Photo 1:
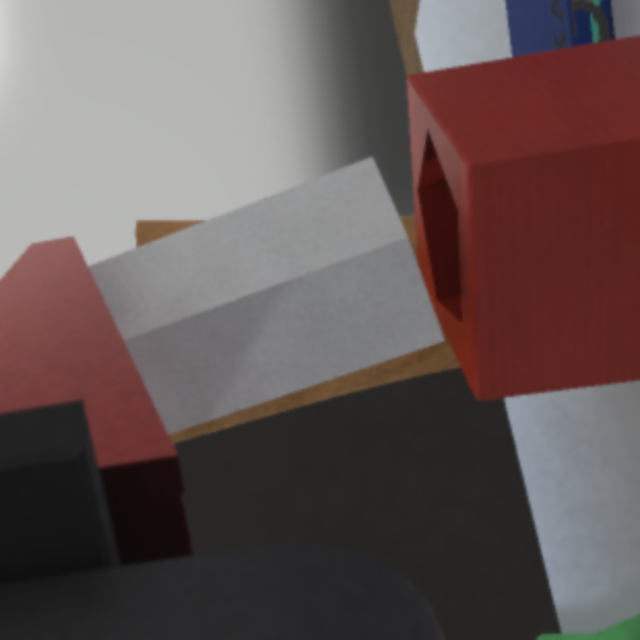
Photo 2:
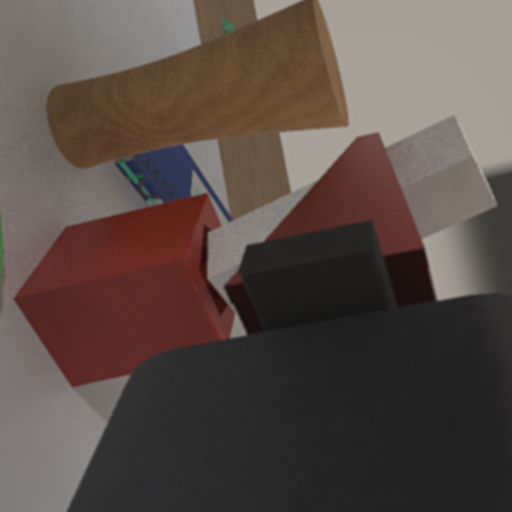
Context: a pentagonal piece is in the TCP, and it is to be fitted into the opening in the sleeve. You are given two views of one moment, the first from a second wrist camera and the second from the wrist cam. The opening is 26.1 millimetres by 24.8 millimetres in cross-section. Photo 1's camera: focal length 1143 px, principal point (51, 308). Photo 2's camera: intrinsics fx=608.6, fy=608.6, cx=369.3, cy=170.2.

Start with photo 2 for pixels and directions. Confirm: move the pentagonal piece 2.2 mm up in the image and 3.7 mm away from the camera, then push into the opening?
Not yet. Swing the pentagonal piece's back end 11.1° down in the image and 7.7° away from the camera, pivoting on its tip. Then make that move, and push it straight in.
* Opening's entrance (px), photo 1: (439, 230)
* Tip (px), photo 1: (407, 251)
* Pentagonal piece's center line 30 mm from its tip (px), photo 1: (192, 329)
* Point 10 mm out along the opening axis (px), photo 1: (362, 242)
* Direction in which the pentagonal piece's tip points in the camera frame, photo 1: [0.90, -0.34, -0.25]
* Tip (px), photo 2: (231, 274)
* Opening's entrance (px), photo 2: (217, 269)
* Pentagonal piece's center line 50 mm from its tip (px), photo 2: (392, 199)
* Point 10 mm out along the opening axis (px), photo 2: (251, 261)
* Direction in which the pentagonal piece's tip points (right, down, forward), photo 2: [-0.89, 0.42, 0.18]
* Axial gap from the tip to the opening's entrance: 5.0 mm
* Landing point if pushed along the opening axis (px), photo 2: (214, 278)
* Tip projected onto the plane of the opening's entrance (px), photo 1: (447, 245)
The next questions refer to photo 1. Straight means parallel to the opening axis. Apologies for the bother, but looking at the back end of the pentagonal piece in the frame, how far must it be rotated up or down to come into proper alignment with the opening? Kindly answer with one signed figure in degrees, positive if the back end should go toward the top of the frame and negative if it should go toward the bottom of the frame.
+12.1°
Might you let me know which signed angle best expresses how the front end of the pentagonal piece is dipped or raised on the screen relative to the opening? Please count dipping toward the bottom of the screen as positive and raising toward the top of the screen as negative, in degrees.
-12.1°
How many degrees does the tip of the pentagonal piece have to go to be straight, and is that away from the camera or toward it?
6.1°, away from the camera
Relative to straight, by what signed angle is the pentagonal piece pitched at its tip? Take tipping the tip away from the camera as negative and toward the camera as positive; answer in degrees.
+6.1°
